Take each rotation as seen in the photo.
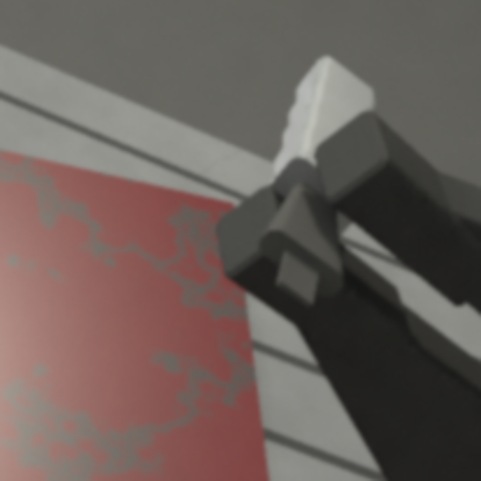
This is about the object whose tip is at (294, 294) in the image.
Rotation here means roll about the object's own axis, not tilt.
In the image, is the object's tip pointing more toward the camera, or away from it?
toward
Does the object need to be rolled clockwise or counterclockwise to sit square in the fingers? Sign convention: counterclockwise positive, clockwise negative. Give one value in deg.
-13
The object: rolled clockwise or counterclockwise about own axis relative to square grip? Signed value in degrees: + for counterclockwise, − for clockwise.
13
